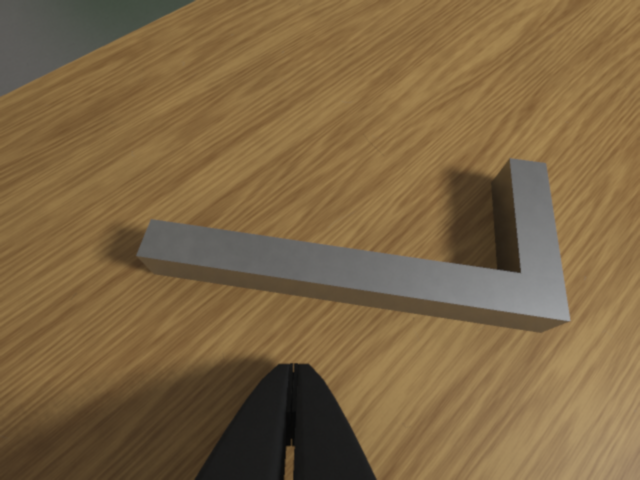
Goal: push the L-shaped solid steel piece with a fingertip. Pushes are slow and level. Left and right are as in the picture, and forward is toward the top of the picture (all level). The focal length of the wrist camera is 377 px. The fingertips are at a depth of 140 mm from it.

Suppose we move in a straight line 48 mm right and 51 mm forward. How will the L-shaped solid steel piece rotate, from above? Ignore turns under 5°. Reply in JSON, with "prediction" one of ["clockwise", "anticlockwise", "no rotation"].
{"prediction": "no rotation"}
